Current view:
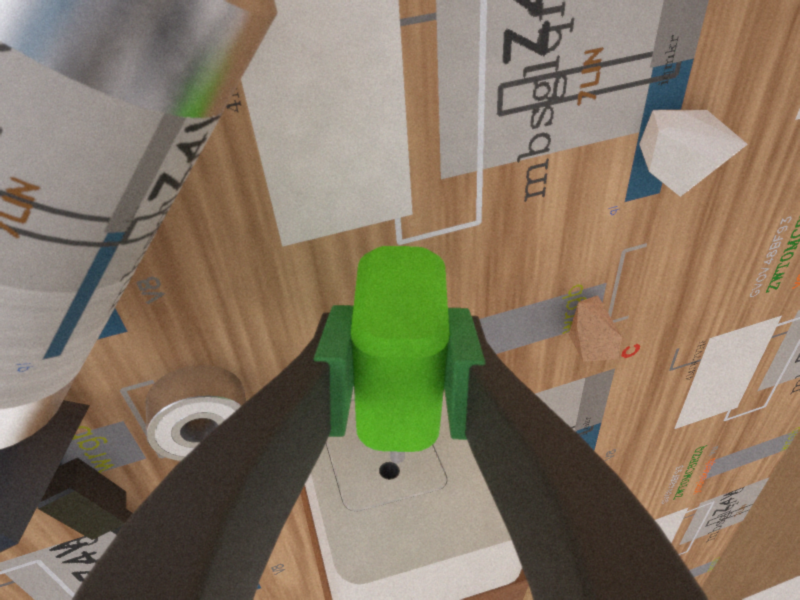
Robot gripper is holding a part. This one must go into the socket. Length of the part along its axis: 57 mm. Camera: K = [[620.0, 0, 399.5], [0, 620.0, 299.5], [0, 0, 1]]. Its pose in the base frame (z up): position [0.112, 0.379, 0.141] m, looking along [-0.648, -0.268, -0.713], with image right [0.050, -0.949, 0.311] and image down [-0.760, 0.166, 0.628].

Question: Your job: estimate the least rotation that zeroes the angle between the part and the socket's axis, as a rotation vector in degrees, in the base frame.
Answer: [0, 1, -3]
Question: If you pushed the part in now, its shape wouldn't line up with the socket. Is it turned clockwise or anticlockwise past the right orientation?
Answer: It's turned clockwise past it.
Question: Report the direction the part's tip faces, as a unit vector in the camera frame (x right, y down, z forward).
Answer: [-0.02, 0.74, 0.68]
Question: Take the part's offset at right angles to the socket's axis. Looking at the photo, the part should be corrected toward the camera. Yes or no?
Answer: Yes
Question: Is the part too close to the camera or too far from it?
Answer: Too far
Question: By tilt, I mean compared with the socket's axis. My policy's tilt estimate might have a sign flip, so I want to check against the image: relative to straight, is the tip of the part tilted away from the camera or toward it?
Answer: The tip is tilted away from the camera.
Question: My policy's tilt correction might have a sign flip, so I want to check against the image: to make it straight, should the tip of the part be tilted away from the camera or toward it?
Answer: The tip should be tilted toward the camera.
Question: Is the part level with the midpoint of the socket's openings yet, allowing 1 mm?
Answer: No
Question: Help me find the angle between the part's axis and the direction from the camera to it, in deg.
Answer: 36
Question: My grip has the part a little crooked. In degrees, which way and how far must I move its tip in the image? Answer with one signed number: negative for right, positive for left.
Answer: 2°
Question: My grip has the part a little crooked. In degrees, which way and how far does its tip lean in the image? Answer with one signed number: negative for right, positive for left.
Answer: -2°
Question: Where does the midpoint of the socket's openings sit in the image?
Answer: x=380, y=445
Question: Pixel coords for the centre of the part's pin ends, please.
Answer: x=397, y=430
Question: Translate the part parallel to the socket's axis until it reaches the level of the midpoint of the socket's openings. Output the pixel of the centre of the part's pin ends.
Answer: x=396, y=443
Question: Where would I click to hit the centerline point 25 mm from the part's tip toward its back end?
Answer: x=399, y=376
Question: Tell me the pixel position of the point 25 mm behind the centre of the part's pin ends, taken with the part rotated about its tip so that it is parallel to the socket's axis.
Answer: x=402, y=373
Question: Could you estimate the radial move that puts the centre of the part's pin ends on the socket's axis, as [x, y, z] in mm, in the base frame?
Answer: [0.0, 5.1, -1.0]
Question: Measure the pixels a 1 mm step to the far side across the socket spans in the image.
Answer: 2.7
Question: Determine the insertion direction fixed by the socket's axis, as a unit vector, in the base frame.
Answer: [-1.00, 0.00, 0.00]
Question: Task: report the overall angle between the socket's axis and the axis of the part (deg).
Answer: 3
